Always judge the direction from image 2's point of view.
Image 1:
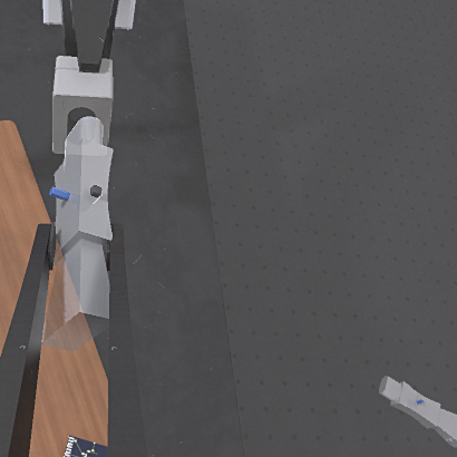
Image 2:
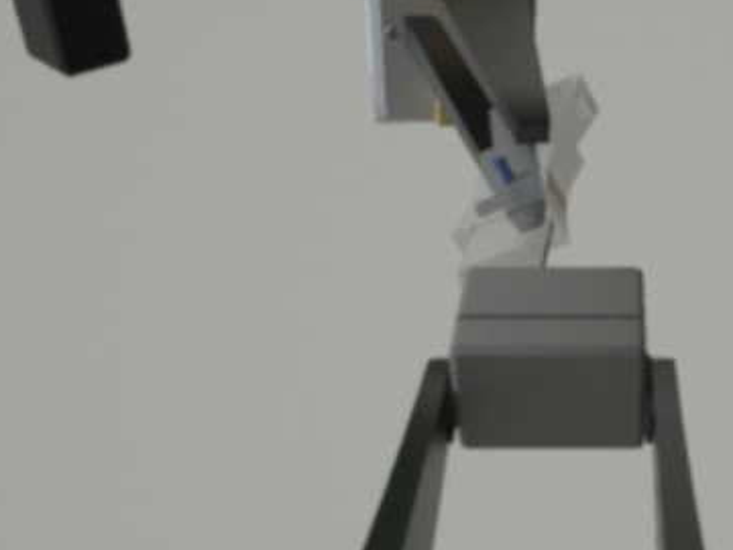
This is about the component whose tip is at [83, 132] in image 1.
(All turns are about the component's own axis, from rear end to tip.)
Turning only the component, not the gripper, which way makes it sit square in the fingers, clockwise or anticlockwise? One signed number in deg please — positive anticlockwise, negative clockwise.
-30
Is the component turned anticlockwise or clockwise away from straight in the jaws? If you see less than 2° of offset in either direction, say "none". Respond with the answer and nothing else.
Anticlockwise
